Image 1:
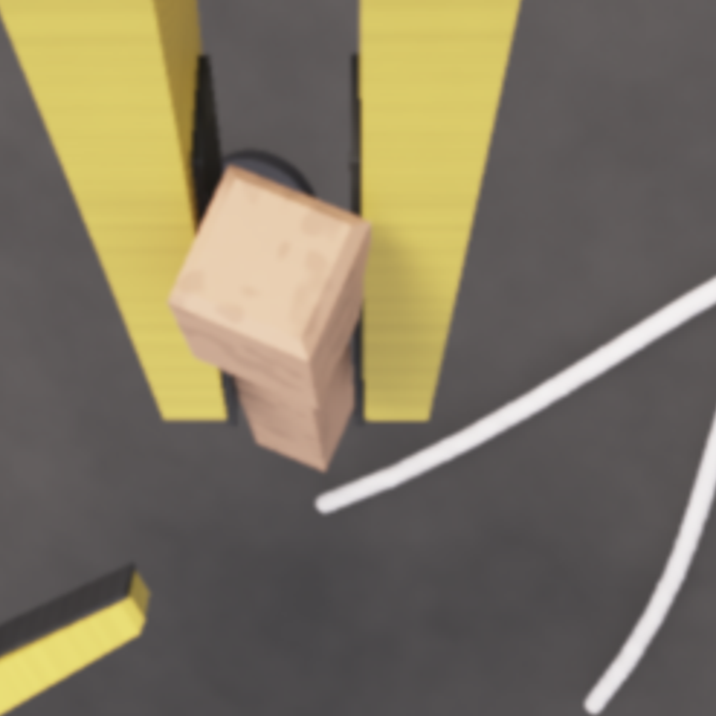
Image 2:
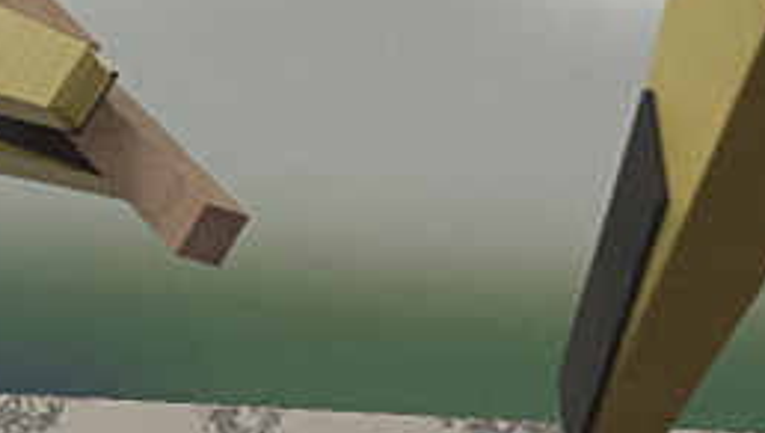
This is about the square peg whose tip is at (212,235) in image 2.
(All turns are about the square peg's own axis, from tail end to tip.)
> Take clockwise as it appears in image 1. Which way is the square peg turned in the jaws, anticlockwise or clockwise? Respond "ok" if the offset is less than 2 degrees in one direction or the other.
Clockwise
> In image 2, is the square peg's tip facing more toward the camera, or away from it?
Toward
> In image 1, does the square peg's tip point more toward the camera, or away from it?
Away
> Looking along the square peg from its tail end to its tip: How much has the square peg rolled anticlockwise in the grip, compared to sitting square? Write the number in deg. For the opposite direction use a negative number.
-23
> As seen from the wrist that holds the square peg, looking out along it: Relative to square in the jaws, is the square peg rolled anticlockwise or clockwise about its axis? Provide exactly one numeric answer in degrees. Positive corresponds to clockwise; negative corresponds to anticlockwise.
23
